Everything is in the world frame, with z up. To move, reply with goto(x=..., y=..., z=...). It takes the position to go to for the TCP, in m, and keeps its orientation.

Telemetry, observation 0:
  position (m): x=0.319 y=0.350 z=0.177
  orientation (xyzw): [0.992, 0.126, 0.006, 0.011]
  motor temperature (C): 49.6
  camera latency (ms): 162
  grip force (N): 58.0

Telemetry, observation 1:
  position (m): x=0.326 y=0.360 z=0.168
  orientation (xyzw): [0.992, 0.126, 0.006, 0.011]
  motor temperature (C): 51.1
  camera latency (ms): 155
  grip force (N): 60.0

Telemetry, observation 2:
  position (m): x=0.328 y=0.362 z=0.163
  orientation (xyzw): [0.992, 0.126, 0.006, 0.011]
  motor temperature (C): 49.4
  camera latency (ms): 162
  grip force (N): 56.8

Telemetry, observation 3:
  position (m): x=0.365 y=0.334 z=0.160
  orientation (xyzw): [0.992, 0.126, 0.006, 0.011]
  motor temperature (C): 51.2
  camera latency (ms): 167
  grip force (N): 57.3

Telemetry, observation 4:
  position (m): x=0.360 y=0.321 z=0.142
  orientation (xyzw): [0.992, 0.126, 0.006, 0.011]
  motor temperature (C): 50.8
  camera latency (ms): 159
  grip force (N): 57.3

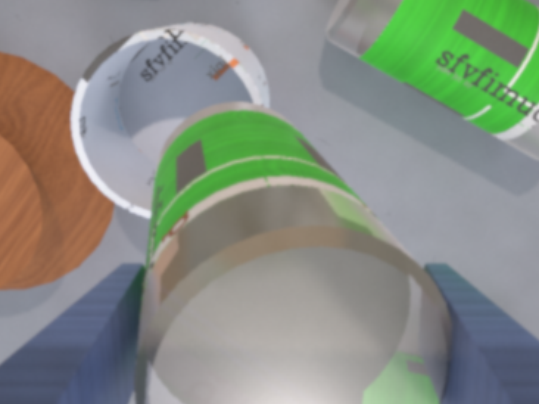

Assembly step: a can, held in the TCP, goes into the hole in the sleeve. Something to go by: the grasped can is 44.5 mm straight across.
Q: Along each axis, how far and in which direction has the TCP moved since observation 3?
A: x=-0.005 y=-0.013 z=-0.018
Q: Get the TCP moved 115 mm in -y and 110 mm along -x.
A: goto(x=0.250, y=0.206, z=0.142)
